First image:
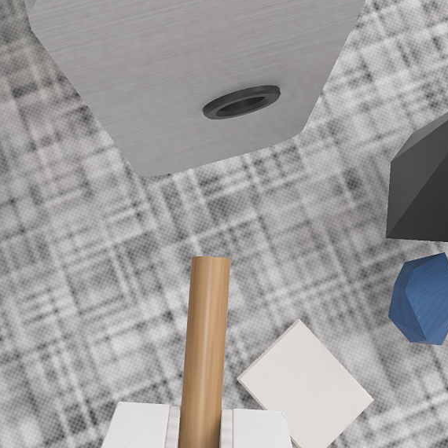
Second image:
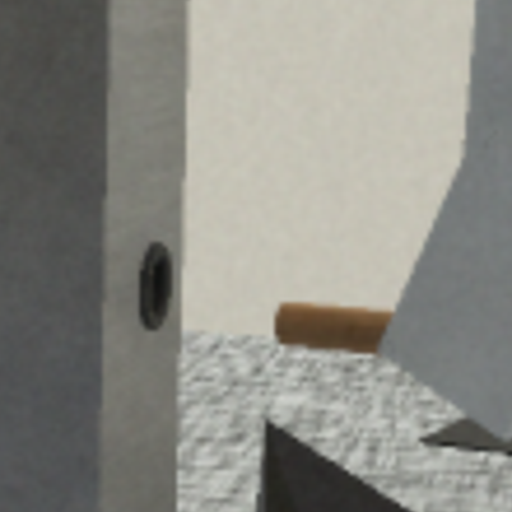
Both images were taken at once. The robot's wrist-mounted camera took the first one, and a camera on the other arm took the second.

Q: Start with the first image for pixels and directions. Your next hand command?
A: Tilt the held pin's rear end 19° right and 4° to the far side, pivoting on its leading end. Shift the held pin 10.8 mm right and 1.2 mm to the near side. Then push it straight in.
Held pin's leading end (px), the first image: [211, 258]
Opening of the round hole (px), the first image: [243, 106]
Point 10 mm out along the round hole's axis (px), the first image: [260, 168]
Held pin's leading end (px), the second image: [286, 323]
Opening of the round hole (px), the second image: [160, 286]
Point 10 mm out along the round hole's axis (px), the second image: [229, 292]
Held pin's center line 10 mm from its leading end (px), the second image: [351, 329]
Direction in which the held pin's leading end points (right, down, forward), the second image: [-0.79, -0.04, 0.61]
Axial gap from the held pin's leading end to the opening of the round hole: 20.9 mm
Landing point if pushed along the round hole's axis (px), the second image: [135, 311]
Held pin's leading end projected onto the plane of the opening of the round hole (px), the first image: [175, 127]
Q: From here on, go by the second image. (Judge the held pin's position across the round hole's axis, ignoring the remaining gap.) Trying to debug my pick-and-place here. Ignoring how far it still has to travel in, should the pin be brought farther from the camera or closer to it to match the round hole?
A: Farther
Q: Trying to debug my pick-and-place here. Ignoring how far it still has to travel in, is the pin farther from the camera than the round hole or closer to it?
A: Closer
